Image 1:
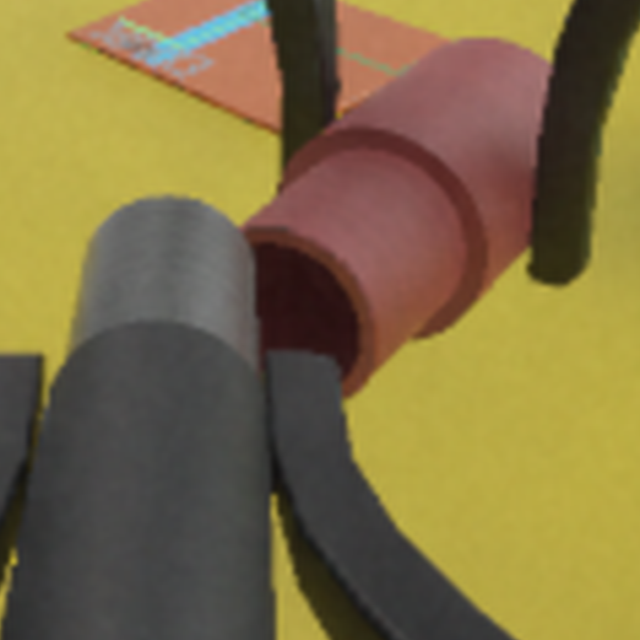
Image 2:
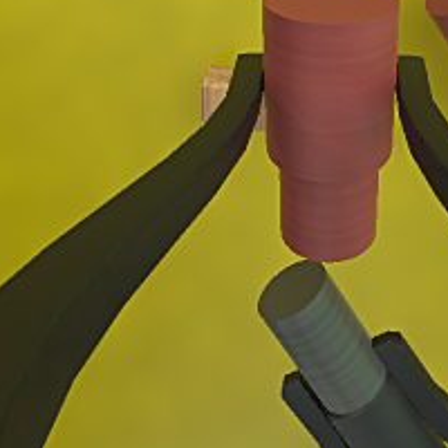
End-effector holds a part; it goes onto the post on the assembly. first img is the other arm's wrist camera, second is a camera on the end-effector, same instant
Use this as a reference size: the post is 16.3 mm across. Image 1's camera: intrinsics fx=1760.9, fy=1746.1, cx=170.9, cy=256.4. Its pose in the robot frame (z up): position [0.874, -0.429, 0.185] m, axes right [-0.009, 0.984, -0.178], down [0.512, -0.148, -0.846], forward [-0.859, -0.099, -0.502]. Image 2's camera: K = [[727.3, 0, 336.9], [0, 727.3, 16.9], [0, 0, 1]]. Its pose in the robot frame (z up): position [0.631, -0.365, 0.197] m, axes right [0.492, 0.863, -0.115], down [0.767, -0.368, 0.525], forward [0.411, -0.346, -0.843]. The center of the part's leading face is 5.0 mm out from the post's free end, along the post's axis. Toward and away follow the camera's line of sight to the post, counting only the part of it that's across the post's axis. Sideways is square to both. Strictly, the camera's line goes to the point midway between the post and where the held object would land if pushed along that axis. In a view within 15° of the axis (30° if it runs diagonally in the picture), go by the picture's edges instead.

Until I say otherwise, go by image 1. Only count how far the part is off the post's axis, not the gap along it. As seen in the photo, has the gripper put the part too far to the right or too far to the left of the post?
It has put it too far to the right.
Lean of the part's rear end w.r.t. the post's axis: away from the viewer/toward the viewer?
Toward
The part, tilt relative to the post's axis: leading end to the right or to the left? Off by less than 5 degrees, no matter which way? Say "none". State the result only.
Left
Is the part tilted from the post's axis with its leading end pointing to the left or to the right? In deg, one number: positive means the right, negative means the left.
-29
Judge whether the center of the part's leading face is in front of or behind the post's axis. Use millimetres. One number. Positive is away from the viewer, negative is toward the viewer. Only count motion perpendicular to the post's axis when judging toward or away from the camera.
7.1
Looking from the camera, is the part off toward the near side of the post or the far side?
Far side
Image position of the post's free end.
(168, 274)
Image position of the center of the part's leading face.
(283, 320)
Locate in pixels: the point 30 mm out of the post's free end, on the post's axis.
(177, 163)
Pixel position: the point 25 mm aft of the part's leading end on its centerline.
(390, 224)
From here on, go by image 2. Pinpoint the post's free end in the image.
(291, 289)
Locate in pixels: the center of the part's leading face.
(328, 229)
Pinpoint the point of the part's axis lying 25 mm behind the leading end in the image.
(329, 129)
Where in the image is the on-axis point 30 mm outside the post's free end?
(216, 179)
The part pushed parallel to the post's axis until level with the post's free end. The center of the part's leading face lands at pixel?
(339, 246)
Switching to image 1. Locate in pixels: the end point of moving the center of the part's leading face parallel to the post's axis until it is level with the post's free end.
(285, 342)
